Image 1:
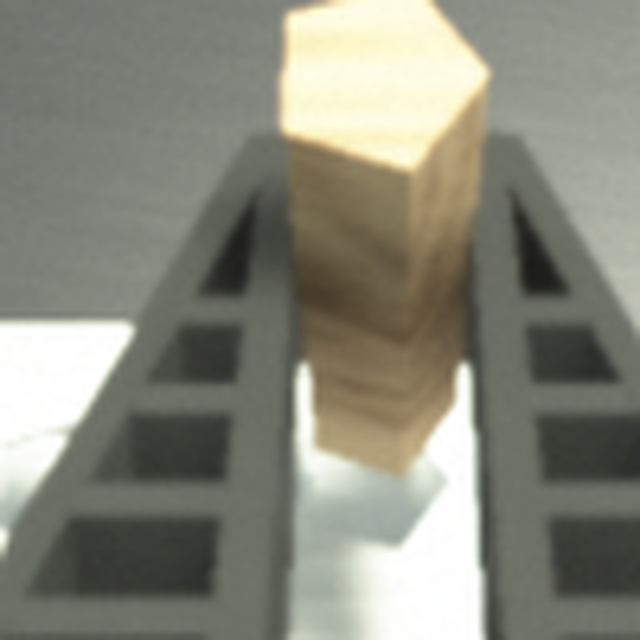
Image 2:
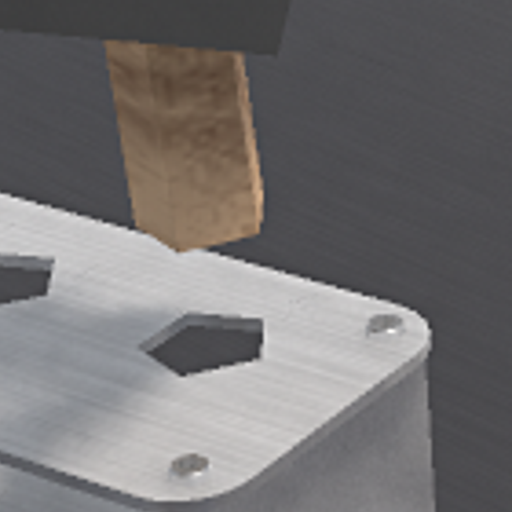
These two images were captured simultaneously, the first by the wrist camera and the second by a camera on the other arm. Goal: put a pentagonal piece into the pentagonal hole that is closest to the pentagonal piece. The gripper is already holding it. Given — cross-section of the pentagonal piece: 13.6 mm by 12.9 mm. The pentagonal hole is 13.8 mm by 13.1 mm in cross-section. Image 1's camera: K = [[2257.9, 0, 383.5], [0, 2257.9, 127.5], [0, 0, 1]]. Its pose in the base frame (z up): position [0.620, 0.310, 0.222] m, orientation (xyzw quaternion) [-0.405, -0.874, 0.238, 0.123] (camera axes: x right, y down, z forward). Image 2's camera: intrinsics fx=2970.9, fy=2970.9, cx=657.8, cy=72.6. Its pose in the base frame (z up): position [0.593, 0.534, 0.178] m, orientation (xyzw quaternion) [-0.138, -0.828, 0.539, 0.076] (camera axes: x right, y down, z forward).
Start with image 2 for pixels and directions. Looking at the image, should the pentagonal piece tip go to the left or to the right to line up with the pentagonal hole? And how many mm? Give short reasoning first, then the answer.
Tip at x=205, y=219, pentagonal hole at x=206, y=342
Gap along the axis ≈ 13.6 mm
Pushed straight in, it lands at x=216, y=335
Its miss has a component of 10.7 px to the right
Scale that way ≈ 9.72 px/mm
Offset = 10.7 / 9.72 = 1.1 mm
Answer: left, 1.1 mm

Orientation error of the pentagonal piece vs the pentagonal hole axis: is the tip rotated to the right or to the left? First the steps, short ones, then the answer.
Tip at x=205, y=219
10 mm back along its center line: x=191, y=132
If it were straight, that would be at x=196, y=131
The difference has a component of 5.4 px to the left
At about 10.02 px/mm, that's 5.4 / 10.02 = 0.5 mm
Its upper end leans asin(0.5 / 10) = 3° that way, so its tip points to the right
Answer: right

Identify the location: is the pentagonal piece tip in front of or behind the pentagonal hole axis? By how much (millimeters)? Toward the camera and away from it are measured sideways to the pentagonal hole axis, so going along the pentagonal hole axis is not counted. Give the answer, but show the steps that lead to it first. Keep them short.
Image 2: tip at x=205, y=219, pentagonal hole at x=206, y=342
Image 1: tip at x=378, y=405, pentagonal hole at x=375, y=482
Let g be the gap along the axis, d the offset away from image 2's camera, and s the offset to the right in image 2
s ≈ 1.1 mm
In image 2 it looks 12.5 mm out along the axis: 0.88 g + 0.48 d = 12.5
In image 1 it looks -0.1 mm across the axis (right is positive): -0.71 d + 0.71 s = -0.1
Solving: g = 13.5 mm, d = 1.2 mm
Answer: behind, 1.2 mm

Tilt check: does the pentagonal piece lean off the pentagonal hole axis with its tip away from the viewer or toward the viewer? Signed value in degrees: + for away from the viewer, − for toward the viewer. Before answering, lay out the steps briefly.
Tip at x=205, y=219
10 mm back along its center line: x=191, y=132
If it were straight, that would be at x=196, y=131
The difference has a component of 1.1 px toward the viewer
At about 4.13 px/mm, that's 1.1 / 4.13 = 0.3 mm
Its upper end leans asin(0.3 / 10) = 2° that way, so its tip points away from the viewer
Answer: +2
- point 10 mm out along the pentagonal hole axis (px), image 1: x=377, y=439
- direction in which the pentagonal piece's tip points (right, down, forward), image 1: [0.00, 0.47, 0.88]
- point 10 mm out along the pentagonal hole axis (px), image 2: x=197, y=257
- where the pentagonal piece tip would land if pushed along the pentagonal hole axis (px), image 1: x=375, y=465
